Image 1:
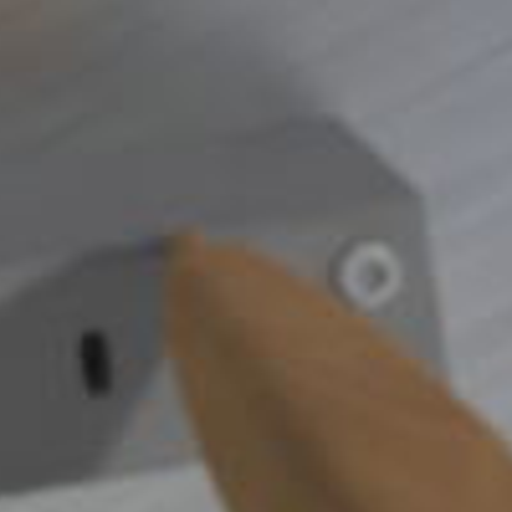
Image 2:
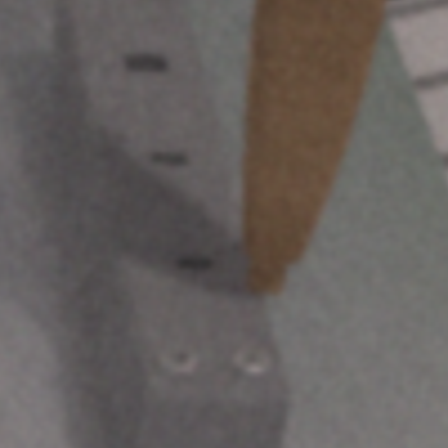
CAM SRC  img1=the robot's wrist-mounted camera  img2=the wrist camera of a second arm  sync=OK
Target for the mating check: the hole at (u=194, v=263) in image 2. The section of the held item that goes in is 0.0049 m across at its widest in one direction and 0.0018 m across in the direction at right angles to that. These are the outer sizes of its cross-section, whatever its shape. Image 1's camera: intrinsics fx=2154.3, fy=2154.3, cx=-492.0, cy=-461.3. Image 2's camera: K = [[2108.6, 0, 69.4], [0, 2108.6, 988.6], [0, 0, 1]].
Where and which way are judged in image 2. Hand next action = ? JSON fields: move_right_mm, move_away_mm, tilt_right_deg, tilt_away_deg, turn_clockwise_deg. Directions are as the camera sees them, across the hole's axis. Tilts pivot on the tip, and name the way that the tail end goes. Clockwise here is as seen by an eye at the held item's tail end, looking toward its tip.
{"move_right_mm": -9.6, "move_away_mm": 5.3, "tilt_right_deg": 0, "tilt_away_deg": 0, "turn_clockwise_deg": -10}
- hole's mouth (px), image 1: x=96, y=363
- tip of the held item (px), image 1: x=183, y=255
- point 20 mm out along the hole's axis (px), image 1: x=175, y=499
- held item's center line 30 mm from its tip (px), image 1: x=333, y=455
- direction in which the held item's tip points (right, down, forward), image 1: [0.00, -0.08, 1.00]
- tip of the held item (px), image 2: x=264, y=290
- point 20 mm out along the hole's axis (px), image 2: x=215, y=122
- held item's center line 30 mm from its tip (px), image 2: x=305, y=71
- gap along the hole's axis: 1.4 mm
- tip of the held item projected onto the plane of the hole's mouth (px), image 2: x=263, y=299
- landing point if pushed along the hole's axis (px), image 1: x=177, y=248
